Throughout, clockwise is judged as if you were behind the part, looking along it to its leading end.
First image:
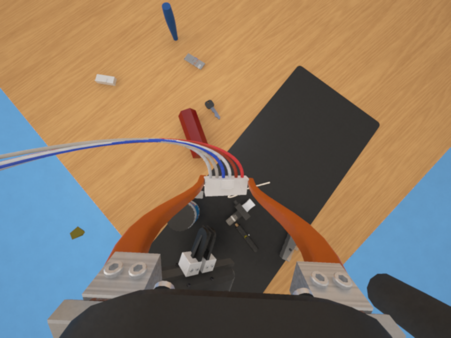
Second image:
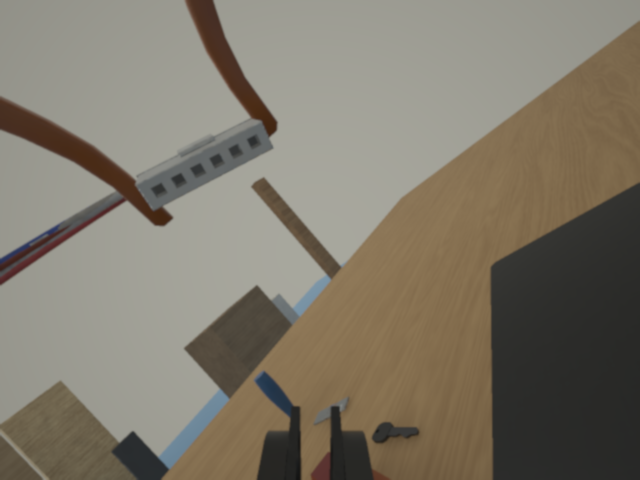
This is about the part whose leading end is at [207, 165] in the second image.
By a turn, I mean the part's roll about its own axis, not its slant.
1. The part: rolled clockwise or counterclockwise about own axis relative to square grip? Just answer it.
counterclockwise
